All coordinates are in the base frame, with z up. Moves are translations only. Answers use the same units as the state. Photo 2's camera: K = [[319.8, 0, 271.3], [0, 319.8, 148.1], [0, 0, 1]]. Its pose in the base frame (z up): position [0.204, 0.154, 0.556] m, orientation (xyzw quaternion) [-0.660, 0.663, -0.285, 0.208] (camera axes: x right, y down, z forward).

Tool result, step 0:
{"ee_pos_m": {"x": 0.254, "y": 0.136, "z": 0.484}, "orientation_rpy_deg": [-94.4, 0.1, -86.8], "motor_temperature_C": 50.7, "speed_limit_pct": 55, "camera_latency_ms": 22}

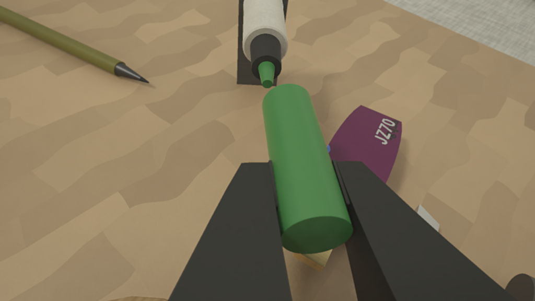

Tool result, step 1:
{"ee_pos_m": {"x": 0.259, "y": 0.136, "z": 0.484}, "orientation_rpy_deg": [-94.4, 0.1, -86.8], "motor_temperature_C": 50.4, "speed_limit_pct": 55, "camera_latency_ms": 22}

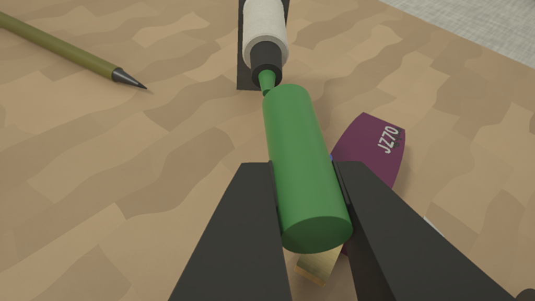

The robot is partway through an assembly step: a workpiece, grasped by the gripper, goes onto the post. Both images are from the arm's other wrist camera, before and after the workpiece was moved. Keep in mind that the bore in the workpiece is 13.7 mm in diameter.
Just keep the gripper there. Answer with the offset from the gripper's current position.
{"x": 0.000, "y": 0.000, "z": 0.000}
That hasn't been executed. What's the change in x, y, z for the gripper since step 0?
{"x": 0.005, "y": 0.000, "z": 0.000}
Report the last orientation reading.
[-94.4, 0.1, -86.8]
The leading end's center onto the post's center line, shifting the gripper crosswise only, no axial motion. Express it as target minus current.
{"x": 0.000, "y": 0.007, "z": 0.003}
